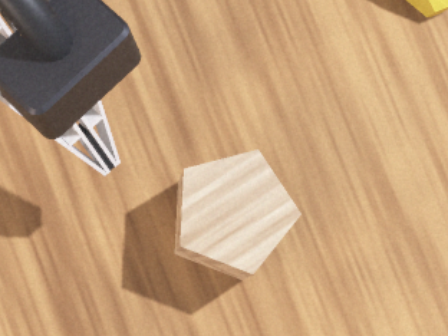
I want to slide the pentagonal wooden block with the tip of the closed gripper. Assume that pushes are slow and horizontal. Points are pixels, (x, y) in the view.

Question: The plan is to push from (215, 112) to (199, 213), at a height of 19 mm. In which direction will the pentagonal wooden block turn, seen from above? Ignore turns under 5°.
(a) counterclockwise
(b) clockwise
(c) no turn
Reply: a

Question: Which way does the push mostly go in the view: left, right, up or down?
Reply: down
